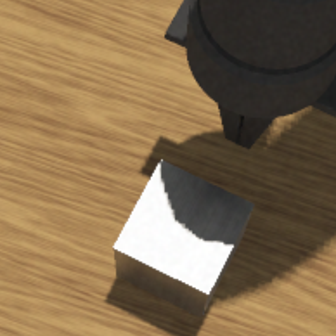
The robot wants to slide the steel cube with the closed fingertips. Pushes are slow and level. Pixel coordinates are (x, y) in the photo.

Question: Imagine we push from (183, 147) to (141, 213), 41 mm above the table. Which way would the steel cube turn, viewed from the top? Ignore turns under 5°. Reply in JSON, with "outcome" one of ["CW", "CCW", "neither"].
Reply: {"outcome": "CCW"}

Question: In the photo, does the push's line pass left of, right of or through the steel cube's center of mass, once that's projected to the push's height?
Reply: Left of it

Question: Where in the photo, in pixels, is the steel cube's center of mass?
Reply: (182, 241)

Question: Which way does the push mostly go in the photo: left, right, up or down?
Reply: down
